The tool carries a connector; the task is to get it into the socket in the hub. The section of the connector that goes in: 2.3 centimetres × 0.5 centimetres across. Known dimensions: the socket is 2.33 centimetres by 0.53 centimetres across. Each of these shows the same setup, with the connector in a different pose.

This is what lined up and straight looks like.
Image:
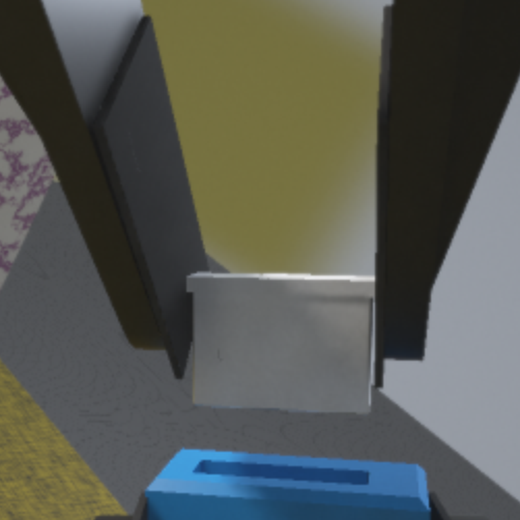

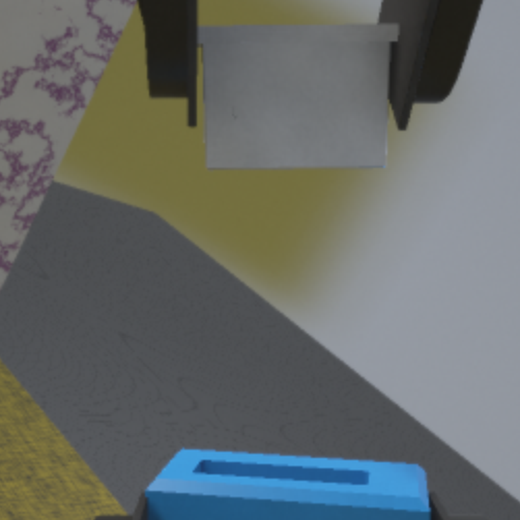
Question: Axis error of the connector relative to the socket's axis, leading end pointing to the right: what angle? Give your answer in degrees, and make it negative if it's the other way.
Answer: 1
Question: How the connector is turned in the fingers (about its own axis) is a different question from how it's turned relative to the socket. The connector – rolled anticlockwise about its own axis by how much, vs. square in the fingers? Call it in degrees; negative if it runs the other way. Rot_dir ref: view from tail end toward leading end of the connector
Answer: -3
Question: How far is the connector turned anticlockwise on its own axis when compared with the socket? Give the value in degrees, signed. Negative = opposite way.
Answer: 12
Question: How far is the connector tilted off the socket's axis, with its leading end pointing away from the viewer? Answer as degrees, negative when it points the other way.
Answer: 6

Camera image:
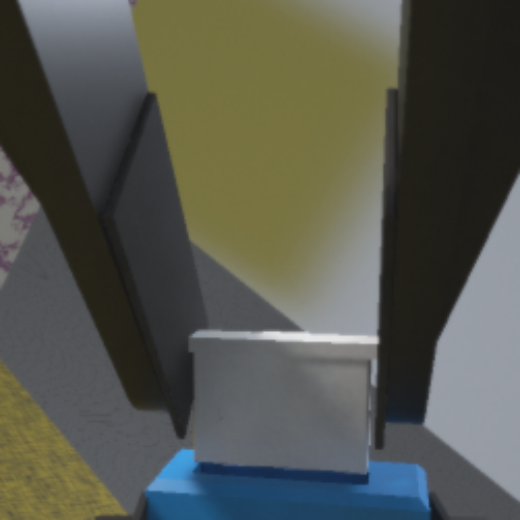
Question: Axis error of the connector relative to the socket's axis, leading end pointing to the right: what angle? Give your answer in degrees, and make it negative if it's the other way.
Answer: 0
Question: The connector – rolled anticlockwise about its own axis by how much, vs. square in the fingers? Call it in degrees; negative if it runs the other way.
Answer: -1
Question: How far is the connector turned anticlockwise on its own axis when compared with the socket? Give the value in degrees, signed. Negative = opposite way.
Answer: 0
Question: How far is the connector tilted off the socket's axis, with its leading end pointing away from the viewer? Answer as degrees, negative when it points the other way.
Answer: 0

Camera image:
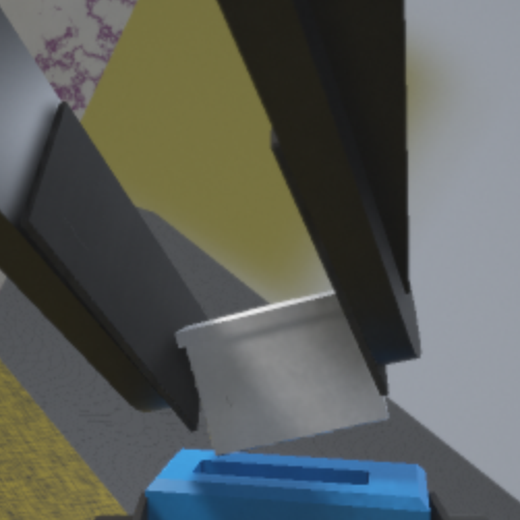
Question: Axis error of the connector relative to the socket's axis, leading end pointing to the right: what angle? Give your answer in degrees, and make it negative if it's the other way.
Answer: 15
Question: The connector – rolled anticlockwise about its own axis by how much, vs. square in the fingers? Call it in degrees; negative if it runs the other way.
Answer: 8
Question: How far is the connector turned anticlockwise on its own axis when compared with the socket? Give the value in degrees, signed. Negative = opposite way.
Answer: 4
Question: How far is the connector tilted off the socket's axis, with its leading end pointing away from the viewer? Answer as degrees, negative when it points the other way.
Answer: -2

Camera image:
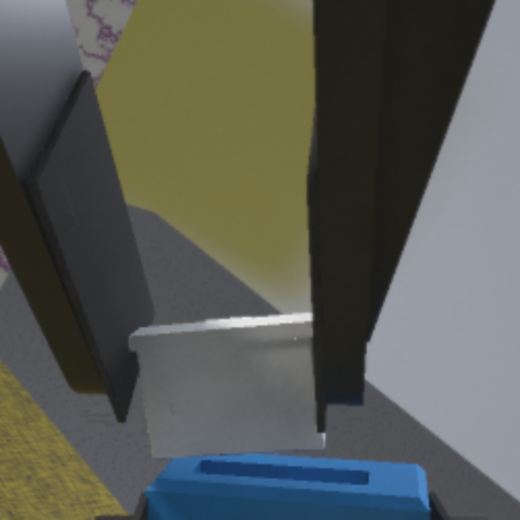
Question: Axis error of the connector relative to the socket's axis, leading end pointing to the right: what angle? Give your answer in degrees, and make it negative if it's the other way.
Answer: 7
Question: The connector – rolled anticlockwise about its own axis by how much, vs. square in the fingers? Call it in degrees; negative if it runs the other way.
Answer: 0
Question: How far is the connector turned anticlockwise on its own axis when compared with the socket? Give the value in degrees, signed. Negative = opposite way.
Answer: 2
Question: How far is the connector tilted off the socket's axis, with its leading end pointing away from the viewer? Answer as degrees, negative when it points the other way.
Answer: 2

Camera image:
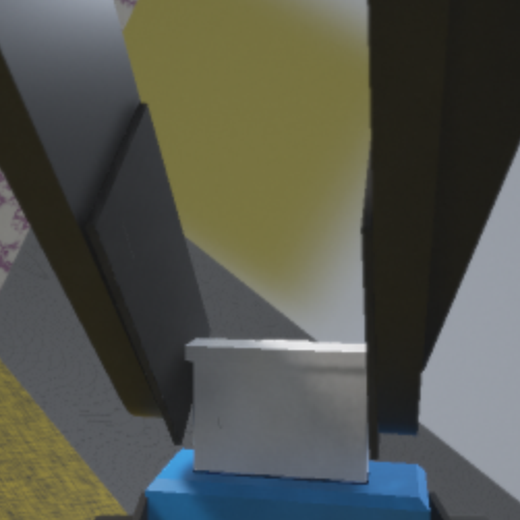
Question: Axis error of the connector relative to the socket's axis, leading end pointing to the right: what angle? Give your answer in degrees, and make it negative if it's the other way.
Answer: 0
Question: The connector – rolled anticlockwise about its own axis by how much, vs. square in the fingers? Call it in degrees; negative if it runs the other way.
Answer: 2
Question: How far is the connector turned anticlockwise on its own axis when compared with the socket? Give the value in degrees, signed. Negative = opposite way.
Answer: 0
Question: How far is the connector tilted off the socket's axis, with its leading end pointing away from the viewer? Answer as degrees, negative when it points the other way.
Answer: 0

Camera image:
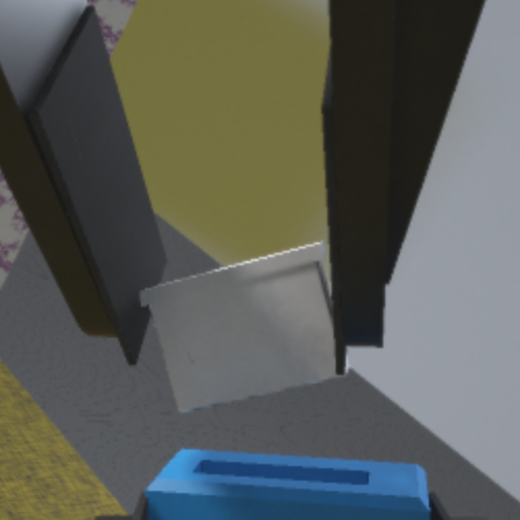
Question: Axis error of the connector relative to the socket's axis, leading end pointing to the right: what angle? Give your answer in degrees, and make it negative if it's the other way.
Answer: 15
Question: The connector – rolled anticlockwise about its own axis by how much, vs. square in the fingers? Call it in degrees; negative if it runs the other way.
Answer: 0
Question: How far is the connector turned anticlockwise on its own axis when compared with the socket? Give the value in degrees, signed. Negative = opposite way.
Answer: 0
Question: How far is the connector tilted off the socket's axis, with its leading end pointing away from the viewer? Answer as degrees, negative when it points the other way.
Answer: -3

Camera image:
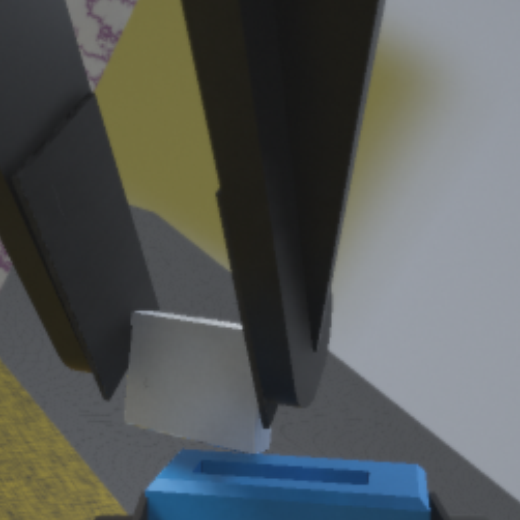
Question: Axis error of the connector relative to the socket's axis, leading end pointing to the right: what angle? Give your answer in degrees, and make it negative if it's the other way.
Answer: -6
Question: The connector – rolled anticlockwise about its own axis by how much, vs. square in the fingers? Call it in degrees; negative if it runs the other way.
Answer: -11
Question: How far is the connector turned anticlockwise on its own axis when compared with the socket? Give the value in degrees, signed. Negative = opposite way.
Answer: -20
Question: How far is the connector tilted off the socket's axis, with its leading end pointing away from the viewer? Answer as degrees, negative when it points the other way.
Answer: -4
